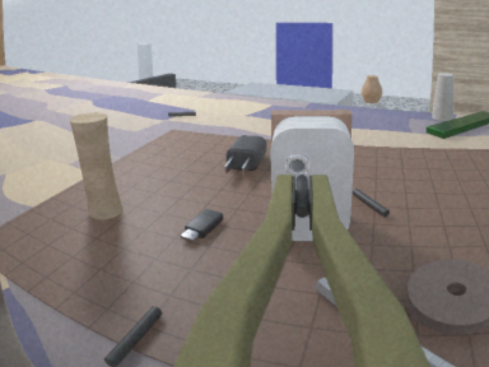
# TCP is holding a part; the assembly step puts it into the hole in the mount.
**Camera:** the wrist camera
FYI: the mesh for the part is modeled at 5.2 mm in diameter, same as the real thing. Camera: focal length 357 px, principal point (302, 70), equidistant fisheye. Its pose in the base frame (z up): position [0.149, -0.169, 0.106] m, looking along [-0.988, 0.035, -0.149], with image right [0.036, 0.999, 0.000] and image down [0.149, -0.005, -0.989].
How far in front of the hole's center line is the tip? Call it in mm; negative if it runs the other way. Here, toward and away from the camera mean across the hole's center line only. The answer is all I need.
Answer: -2
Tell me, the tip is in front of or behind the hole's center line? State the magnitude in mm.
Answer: 2 mm behind
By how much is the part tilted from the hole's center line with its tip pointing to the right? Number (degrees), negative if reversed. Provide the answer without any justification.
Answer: 0
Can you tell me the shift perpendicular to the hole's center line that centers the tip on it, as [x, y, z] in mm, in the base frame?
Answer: [-0.1, -2.1, 2.3]
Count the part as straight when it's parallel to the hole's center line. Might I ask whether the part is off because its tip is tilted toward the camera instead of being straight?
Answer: No
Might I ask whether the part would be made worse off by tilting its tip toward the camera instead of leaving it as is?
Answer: No
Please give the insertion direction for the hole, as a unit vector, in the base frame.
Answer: [-1.00, 0.03, 0.00]
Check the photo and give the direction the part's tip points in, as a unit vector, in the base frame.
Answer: [-0.99, 0.03, -0.10]
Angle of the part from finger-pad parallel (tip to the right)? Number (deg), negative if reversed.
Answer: 0
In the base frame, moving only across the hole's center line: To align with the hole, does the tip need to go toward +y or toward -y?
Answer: -y
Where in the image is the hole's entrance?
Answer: (297, 166)
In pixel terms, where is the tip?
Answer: (302, 179)
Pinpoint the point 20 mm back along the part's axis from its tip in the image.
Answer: (302, 197)
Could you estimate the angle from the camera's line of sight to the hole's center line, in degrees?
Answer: 24
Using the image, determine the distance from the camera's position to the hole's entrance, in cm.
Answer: 16.6 cm
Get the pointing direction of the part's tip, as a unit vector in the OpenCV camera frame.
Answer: [0.00, -0.05, 1.00]
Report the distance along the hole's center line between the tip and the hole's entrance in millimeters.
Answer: 9 mm
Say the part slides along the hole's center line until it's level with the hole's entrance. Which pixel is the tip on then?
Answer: (302, 171)
